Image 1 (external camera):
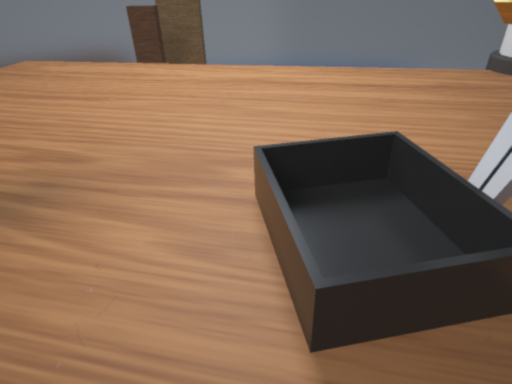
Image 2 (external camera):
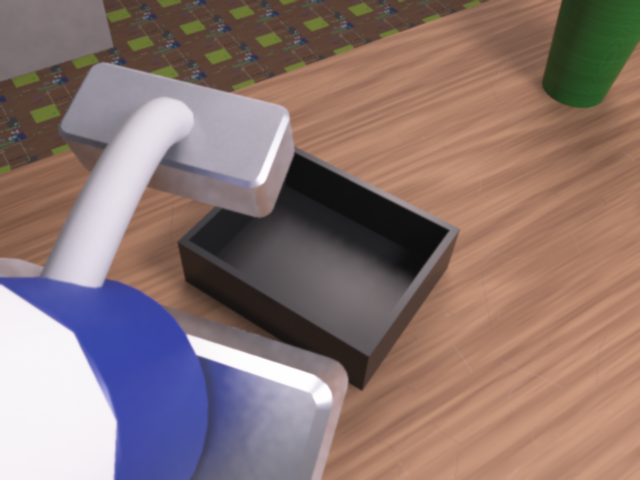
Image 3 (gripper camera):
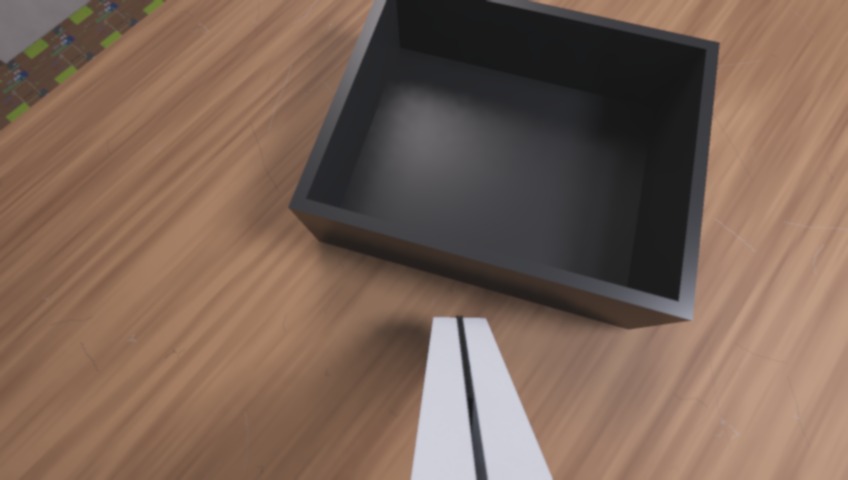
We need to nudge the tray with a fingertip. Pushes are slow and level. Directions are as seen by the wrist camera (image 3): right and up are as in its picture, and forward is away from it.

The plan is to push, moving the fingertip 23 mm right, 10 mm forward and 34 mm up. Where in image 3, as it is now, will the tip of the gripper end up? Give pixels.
(523, 225)

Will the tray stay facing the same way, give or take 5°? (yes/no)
no
